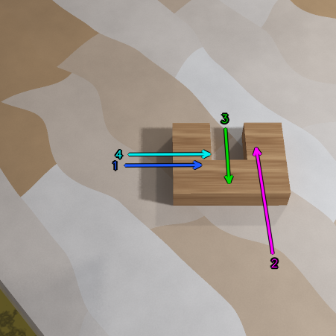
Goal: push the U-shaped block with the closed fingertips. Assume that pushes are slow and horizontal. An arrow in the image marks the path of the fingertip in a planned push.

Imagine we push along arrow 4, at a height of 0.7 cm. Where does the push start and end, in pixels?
From [129, 154] to [209, 154]

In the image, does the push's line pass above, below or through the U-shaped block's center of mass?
Above it

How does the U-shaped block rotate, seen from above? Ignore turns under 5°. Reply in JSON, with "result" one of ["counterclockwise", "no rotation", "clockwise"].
{"result": "clockwise"}
